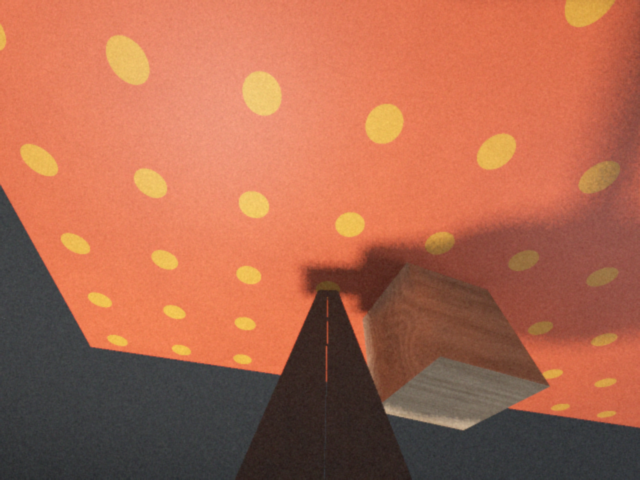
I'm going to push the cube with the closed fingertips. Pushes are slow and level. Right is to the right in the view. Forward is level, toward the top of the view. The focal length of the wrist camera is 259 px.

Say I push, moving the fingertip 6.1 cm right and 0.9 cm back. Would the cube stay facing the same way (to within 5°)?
No.

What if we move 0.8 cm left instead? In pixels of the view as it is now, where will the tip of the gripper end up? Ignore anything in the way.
[313, 291]
